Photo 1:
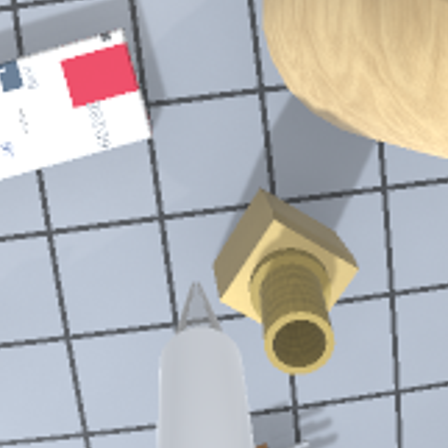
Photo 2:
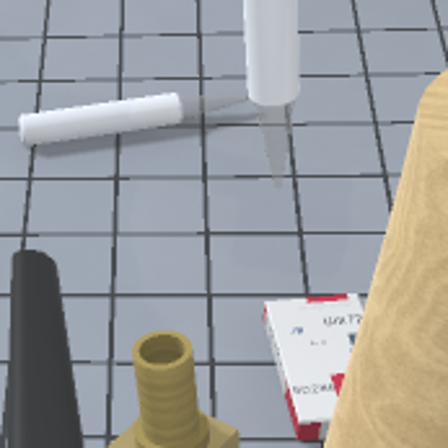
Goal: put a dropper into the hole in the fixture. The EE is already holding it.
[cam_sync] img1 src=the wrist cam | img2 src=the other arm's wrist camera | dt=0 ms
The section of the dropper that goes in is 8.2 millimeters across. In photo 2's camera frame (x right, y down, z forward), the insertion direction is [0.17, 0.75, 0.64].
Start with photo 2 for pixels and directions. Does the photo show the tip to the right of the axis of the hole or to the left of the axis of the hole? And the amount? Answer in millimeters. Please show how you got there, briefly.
Tip at x=277, y=186, hole at x=162, y=349
Gap along the axis ≈ 30.3 mm
Pushed straight in, it lands at x=282, y=297
Its miss has a component of 123.9 px to the right
Scale that way ≈ 4.53 px/mm
Offset = 123.9 / 4.53 = 27.4 mm
=> 27.4 mm right
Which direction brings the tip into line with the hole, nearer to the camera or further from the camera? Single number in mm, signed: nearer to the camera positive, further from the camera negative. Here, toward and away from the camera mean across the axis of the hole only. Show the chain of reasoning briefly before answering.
Photo 2: tip at x=277, y=186, hole at x=162, y=349
Photo 1: tip at x=196, y=287, hole at x=299, y=344
Let g be the gap along the axis, d the offset away from photo 2's camera, and s the offset to the right in photo 2
s ≈ 27.4 mm
In photo 2 it looks 31.9 mm out along the axis: 0.76 g + 0.65 d - 0.04 s = 31.9
In photo 1 it looks -13.6 mm across the axis (right is positive): -1.0 d + 0.06 s = -13.6
Solving: g = 30.4 mm, d = 15.2 mm
=> 15.2
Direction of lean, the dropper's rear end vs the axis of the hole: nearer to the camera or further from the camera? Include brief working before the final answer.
If it were straight, the dropper would be seen about 56° from end-on
It's seen about 53° from end-on
Its rear end leans 56 - 53 = 3° nearer to the camera, so its tip points further from the camera
=> nearer
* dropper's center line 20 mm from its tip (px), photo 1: x=199, y=349
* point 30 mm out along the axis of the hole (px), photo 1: x=314, y=429
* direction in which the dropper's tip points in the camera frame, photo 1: [-0.02, -0.33, 0.94]
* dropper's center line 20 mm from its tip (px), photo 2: x=274, y=108
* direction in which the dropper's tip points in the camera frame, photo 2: [0.18, 0.72, 0.67]
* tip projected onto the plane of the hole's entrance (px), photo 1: x=200, y=218
